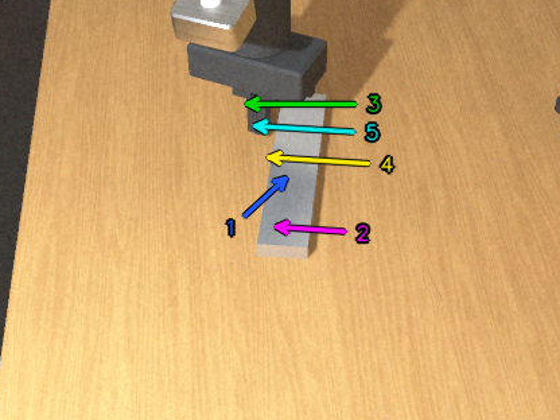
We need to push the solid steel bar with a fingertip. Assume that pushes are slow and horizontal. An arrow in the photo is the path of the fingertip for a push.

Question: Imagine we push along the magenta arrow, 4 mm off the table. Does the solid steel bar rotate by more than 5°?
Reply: Yes.

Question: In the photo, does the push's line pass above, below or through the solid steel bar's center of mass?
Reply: Below it

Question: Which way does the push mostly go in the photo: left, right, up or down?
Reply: left

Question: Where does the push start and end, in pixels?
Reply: From [344, 231] to [276, 226]
